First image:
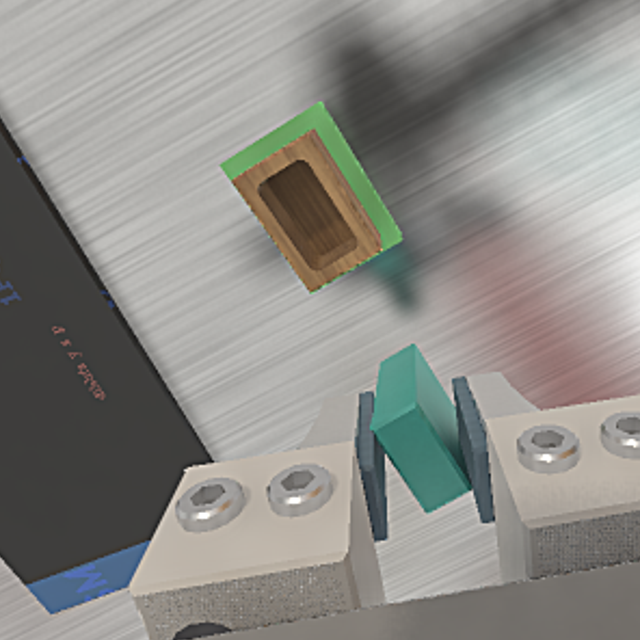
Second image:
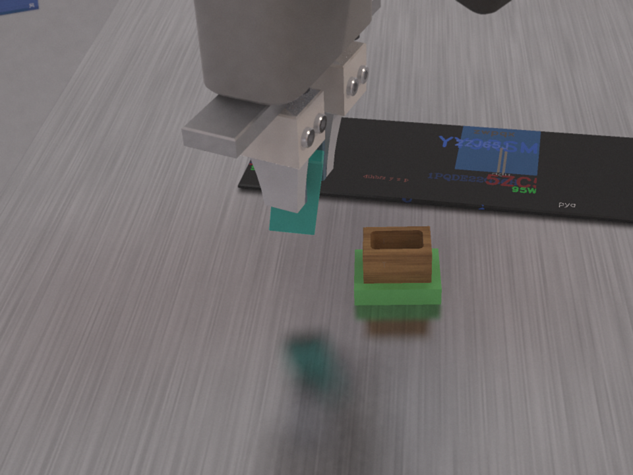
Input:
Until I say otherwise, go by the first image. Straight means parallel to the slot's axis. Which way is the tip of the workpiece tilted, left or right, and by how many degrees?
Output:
Right, 4 degrees
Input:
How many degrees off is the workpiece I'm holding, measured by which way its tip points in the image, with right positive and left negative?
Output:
4°
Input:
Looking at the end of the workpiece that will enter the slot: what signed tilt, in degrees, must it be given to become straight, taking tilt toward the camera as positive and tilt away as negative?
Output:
8°
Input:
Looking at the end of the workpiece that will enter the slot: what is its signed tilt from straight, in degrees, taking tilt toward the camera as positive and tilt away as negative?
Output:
-8°
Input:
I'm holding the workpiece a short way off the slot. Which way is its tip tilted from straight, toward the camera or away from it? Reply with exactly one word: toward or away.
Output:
away
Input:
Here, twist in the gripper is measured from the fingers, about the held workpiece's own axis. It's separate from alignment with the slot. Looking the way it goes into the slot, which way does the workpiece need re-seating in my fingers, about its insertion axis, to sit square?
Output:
Clockwise
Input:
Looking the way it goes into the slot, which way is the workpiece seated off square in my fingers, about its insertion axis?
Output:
Counterclockwise
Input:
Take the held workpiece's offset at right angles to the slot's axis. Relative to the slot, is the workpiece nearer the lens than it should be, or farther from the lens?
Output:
Farther
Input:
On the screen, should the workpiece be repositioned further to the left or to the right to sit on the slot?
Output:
It should be repositioned further to the left.
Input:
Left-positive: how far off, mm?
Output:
-18.5 mm
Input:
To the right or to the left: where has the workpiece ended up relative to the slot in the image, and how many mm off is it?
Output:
To the right, 18.5 mm
